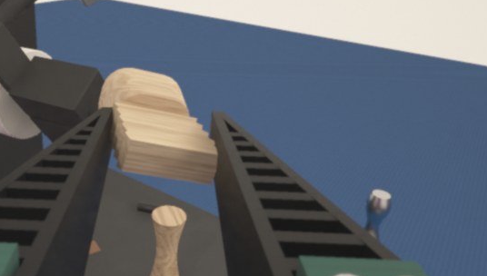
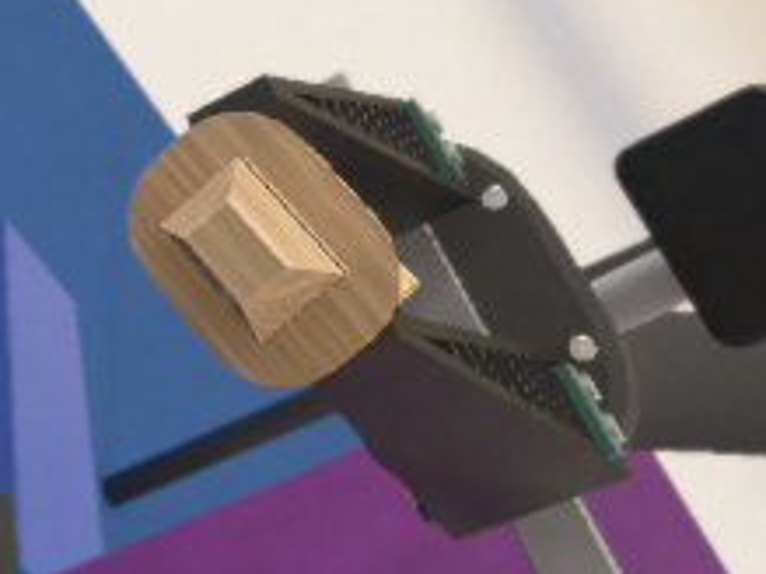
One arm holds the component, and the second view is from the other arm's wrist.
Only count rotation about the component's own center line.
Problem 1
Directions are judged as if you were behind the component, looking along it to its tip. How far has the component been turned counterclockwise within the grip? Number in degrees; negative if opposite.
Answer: -14
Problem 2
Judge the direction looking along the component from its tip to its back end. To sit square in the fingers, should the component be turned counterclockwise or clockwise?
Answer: Clockwise
